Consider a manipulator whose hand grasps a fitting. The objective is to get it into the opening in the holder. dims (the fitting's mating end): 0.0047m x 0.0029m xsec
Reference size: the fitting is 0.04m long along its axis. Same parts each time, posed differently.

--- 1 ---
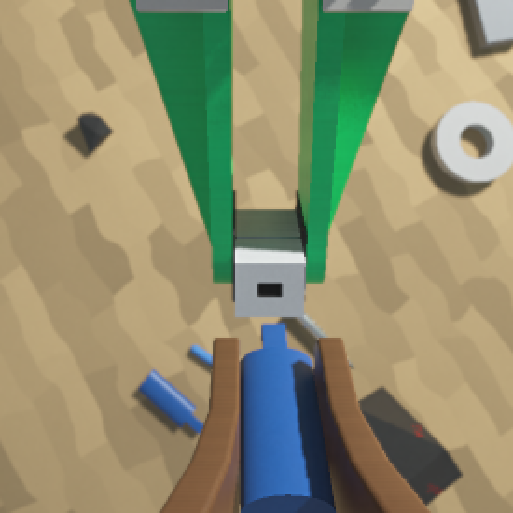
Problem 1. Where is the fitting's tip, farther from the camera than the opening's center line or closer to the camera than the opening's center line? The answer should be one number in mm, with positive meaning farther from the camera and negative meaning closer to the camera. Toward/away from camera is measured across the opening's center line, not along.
0
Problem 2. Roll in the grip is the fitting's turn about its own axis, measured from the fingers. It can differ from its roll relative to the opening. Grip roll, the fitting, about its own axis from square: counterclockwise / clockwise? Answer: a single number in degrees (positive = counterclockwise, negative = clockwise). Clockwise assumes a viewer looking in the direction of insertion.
0
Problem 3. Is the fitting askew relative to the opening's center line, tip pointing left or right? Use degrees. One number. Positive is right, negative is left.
0
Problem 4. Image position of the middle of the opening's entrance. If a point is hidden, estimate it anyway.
[269, 290]
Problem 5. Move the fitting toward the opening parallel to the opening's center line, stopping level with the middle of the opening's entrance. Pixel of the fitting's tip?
[269, 290]

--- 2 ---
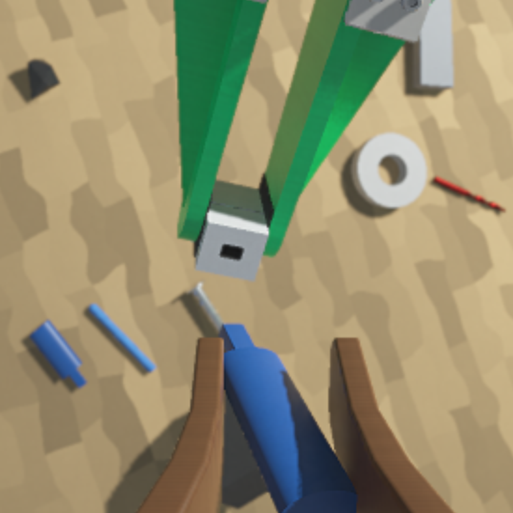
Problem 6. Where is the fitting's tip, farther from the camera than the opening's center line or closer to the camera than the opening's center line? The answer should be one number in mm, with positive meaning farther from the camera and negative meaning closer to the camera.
-2
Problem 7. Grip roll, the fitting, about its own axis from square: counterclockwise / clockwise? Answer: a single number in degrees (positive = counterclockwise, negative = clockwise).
-17
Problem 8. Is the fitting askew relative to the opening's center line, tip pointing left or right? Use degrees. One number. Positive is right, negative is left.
-15
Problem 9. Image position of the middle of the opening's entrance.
[231, 252]
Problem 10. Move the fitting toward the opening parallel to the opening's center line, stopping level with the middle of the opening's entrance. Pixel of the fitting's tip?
[223, 246]
